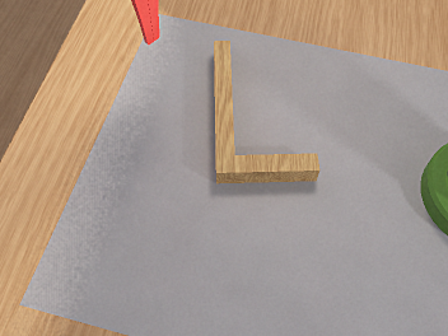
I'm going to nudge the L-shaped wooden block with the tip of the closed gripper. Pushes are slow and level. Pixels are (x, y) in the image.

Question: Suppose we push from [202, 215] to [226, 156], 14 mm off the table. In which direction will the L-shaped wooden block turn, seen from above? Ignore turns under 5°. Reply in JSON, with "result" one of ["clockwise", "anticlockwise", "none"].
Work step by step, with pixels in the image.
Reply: In the image, it goes mostly up.
The center of mass is at [240, 126].
The push's line passes through the center of mass.
Pushing up, through the center of mass, slides it with almost no turn.
Answer: {"result": "none"}
